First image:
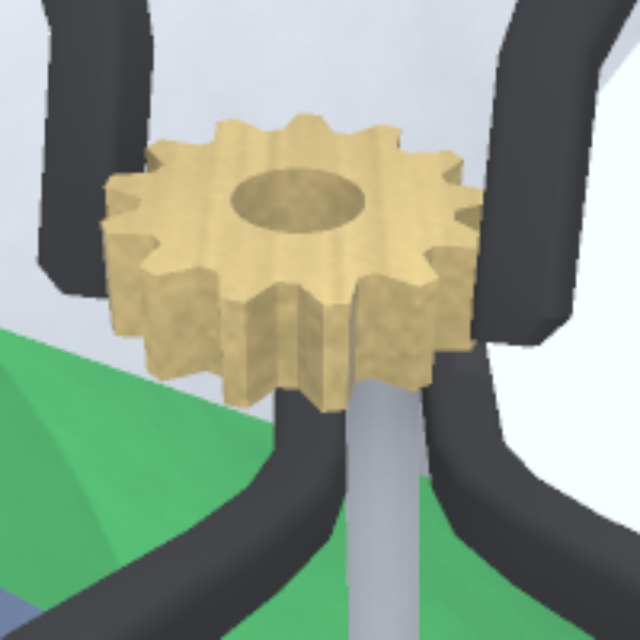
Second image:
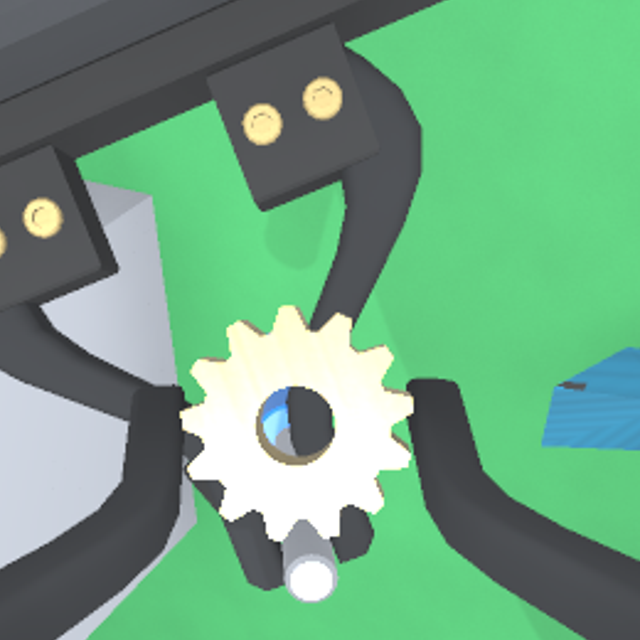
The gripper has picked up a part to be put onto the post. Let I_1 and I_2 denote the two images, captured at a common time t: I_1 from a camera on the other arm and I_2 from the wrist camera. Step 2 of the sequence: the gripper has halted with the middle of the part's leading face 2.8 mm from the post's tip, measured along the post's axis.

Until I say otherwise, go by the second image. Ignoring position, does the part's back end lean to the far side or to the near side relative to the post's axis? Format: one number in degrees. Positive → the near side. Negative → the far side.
11
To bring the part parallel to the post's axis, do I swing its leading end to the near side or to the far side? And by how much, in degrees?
Near side, 11°
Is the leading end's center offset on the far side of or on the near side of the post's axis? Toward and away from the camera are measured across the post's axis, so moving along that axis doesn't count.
Near side
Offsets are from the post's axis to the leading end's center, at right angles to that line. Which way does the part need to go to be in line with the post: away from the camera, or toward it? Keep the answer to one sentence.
It needs to go away from the camera.
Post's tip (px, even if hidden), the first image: x=379, y=238
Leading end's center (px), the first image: x=298, y=300
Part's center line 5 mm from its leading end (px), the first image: x=298, y=238
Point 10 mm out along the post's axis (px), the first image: x=378, y=121
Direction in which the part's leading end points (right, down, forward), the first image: [-0.03, 0.78, 0.62]
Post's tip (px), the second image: x=311, y=581
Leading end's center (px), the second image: x=300, y=418
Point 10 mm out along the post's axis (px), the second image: x=316, y=615
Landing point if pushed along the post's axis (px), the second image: x=299, y=412
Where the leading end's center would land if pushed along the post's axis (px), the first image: x=299, y=337
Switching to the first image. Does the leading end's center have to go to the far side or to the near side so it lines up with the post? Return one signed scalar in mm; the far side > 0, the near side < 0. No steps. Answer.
21.5
